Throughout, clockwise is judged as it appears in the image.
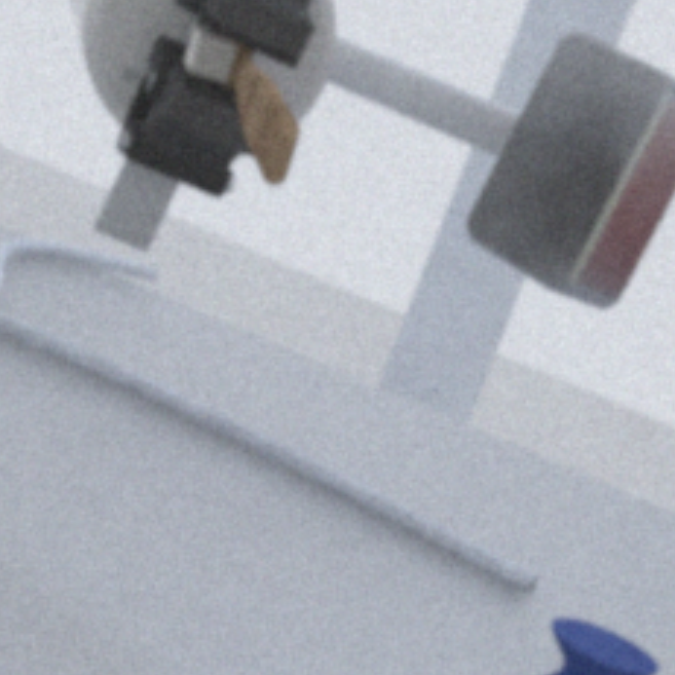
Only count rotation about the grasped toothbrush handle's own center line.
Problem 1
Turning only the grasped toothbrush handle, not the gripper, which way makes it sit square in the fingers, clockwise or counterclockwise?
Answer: clockwise

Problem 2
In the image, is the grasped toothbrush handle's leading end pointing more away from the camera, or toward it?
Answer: toward
